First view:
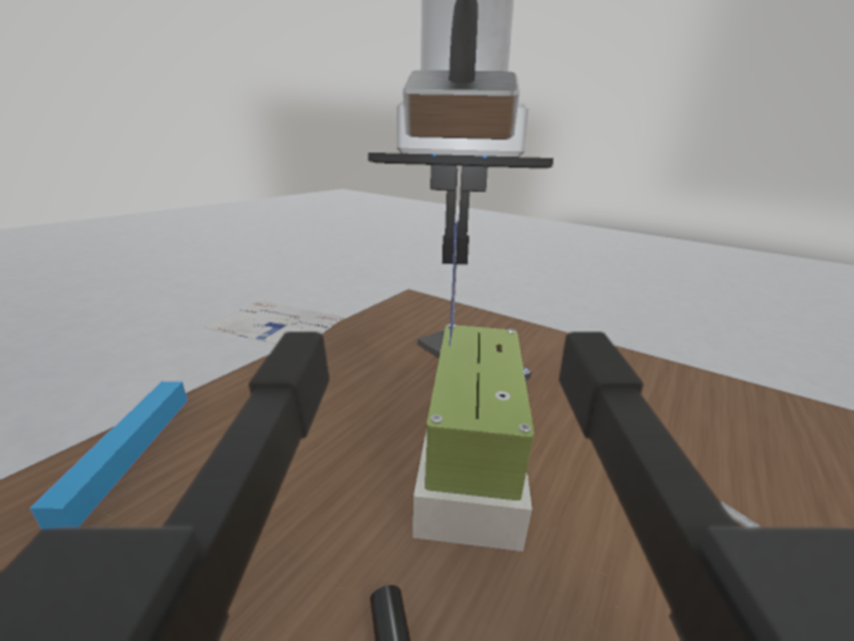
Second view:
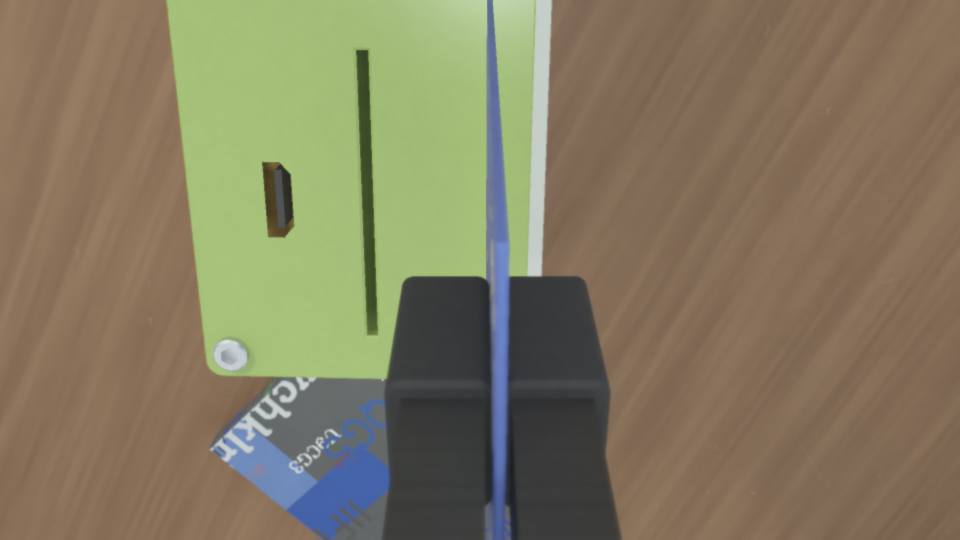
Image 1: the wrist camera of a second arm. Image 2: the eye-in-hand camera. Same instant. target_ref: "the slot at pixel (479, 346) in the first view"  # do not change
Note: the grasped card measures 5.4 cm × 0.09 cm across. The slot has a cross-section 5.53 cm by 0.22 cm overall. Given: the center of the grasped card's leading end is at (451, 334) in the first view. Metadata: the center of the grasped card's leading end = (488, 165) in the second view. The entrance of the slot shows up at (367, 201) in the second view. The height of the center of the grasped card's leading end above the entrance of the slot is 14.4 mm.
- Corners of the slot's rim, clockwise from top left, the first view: (478, 331), (480, 331), (480, 363), (477, 363)
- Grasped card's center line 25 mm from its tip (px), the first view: (453, 303)
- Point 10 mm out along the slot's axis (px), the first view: (480, 335)
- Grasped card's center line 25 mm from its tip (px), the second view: (490, 228)
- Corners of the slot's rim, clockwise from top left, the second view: (355, 51), (368, 51), (377, 335), (366, 335)
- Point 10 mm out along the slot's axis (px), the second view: (359, 218)
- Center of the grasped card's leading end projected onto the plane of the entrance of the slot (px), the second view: (490, 146)
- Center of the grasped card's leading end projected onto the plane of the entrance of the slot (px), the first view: (450, 350)
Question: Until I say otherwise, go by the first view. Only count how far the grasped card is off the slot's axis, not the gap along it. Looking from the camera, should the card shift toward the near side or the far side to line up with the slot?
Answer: Far side
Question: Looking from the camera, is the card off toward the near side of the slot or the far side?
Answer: Near side
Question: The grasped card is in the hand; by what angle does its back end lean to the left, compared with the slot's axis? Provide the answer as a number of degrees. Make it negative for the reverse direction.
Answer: +1
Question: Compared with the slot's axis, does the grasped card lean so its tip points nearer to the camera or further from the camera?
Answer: Nearer
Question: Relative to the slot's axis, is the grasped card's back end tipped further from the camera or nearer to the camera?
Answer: Further
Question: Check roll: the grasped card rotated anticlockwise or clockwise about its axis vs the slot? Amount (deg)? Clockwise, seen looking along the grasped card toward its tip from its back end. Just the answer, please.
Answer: 1° anticlockwise
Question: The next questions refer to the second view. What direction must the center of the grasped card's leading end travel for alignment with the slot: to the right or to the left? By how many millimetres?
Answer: 18 mm left
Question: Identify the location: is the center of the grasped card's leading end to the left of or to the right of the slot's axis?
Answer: Right
